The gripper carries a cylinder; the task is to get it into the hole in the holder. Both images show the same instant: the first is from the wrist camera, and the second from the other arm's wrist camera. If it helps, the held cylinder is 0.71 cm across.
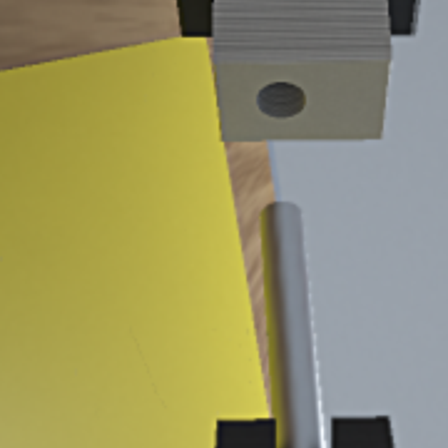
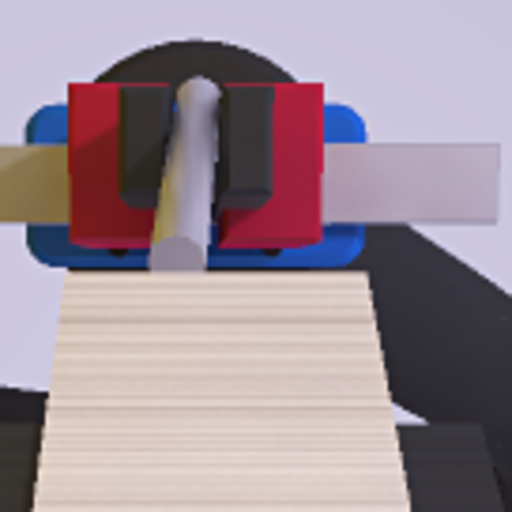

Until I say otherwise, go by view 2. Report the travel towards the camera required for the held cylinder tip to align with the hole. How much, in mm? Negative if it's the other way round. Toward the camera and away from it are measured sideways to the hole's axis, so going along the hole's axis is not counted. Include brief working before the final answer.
Tip at (177, 263), hole at (179, 361)
Gap along the axis ≈ 27.9 mm
Pushed straight in, it lands at (175, 390)
Its miss has a component of 29.9 px farther from the camera
Scale that way ≈ 7.88 px/mm
Offset = 29.9 / 7.88 = 3.8 mm
Answer: 3.8
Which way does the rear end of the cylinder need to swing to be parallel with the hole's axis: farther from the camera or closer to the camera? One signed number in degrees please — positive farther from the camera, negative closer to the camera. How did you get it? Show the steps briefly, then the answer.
Tip at (177, 263)
50 mm back along its center line: (194, 133)
If it were straight, that would be at (179, 98)
The difference has a component of 33.8 px farther from the camera
At about 6.28 px/mm, that's 33.8 / 6.28 = 5.4 mm
Its rear end leans asin(5.4 / 50) = 6° that way, so its tip points closer to the camera
Answer: -6
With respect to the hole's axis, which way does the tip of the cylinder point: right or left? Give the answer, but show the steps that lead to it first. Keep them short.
Tip at (177, 263)
50 mm back along its center line: (194, 133)
If it were straight, that would be at (179, 98)
The difference has a component of 15.1 px right
At about 6.7 px/mm, that's 15.1 / 6.7 = 2.3 mm
Its rear end leans asin(2.3 / 50) = 3° that way, so its tip points left
Answer: Left
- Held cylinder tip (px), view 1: (281, 216)
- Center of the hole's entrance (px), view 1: (281, 100)
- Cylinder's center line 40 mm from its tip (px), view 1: (297, 427)
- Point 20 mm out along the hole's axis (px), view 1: (283, 191)
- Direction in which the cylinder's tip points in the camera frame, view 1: [-0.08, -0.85, 0.52]
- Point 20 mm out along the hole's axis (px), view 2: (180, 267)
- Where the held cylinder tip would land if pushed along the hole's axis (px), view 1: (278, 85)
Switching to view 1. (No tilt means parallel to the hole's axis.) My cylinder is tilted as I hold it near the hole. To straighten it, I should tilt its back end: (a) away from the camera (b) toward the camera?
a
